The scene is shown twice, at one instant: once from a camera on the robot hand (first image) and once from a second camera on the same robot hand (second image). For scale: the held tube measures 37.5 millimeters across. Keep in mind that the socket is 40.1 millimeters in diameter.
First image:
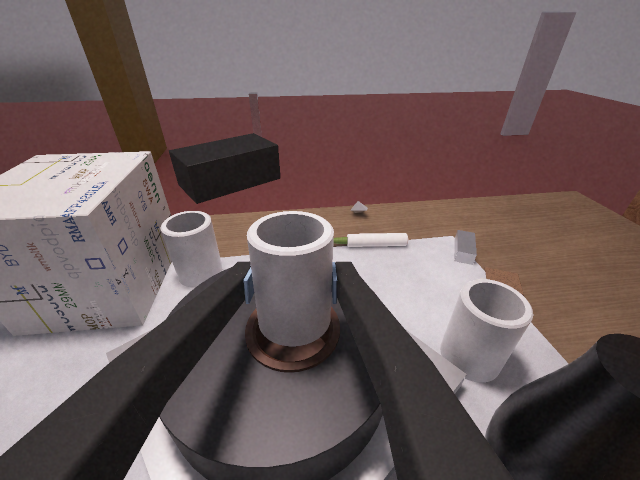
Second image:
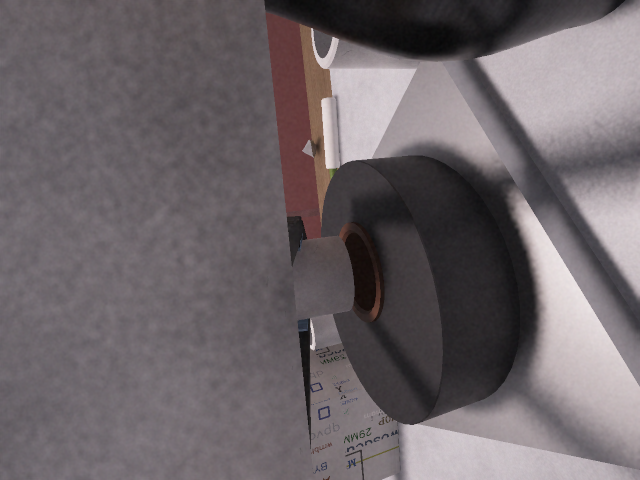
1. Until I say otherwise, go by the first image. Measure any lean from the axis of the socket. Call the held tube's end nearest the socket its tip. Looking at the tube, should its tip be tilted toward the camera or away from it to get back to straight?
away

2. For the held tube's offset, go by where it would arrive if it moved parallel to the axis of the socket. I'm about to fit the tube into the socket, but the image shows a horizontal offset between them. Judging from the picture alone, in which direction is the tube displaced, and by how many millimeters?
Right, 1.2 mm.

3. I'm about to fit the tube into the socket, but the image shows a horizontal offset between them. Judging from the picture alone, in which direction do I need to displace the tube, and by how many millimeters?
Left, 1.2 mm.
